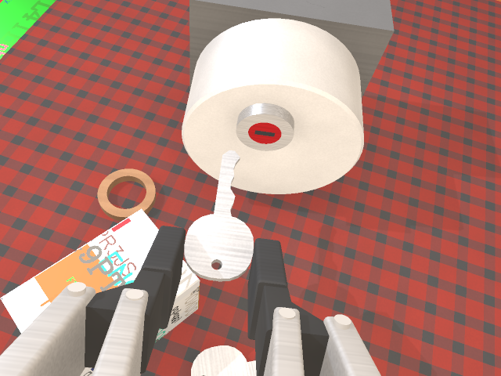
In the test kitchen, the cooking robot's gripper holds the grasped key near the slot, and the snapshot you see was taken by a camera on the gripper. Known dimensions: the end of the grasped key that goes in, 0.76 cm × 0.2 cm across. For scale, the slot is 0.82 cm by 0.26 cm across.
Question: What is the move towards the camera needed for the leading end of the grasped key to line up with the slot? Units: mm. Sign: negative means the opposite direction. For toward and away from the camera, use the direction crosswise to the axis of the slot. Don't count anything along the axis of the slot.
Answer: 13.4

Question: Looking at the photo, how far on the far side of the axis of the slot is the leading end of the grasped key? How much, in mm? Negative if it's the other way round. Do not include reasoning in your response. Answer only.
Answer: 13.4

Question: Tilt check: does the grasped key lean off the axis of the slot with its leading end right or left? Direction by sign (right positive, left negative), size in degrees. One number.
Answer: 0

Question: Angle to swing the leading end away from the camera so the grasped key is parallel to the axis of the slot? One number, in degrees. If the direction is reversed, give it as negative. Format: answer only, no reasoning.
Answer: 0

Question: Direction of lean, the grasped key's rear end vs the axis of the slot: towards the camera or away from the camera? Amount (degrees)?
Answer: 0 degrees

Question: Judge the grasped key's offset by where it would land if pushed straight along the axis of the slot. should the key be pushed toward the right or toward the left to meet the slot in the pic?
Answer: toward the right

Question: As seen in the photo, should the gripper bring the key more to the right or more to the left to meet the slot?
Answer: It should bring it more to the right.

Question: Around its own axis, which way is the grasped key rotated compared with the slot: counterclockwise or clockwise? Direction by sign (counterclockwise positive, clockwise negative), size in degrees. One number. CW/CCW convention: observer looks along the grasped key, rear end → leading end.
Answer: 0
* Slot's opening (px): [264, 133]
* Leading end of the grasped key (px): [231, 151]
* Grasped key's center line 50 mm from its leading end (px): [217, 259]
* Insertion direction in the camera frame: [0.09, -0.85, 0.53]
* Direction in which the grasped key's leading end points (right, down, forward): [0.09, -0.85, 0.53]
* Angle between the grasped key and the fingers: 39 degrees
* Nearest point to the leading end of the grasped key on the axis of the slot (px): [264, 135]
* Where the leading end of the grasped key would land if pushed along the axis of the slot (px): [232, 149]
